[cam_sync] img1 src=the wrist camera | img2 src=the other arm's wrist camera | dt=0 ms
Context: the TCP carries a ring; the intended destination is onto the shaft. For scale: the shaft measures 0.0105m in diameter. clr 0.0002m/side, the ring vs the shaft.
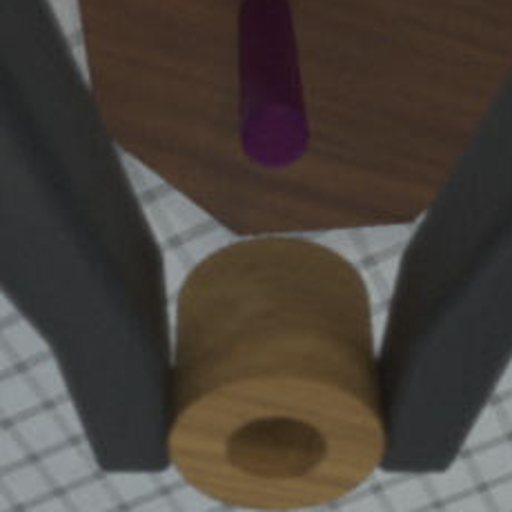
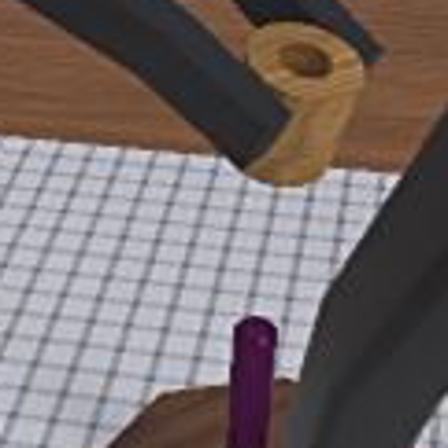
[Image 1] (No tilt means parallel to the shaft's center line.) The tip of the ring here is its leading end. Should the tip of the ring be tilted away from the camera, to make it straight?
Yes

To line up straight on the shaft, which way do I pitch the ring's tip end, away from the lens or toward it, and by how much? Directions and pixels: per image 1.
Away from the lens, 14°

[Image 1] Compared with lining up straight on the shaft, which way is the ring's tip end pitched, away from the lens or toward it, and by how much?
Toward the lens, 14°

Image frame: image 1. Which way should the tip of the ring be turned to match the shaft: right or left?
Left

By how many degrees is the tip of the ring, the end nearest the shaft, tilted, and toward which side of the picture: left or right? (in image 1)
2° to the right

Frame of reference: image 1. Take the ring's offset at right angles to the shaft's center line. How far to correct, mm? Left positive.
-2 mm

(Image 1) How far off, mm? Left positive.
2 mm

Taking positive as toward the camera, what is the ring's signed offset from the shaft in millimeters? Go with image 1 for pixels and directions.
-2 mm

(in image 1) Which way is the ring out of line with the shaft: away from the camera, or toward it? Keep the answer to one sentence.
It is out of line away from the camera.
